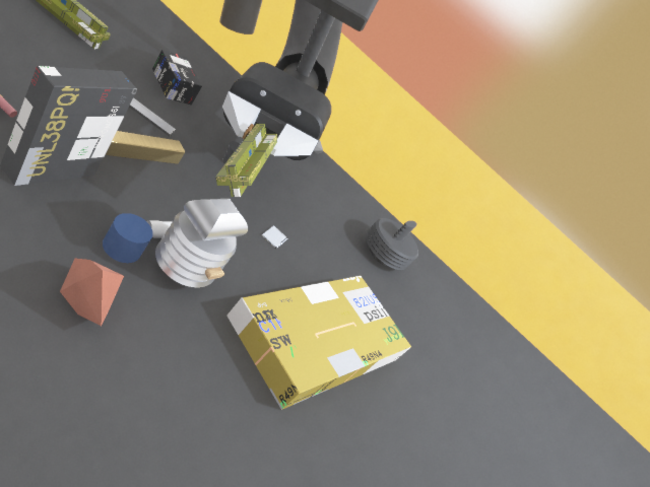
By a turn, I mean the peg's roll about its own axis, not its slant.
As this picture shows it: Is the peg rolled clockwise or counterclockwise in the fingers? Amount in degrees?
31° counterclockwise
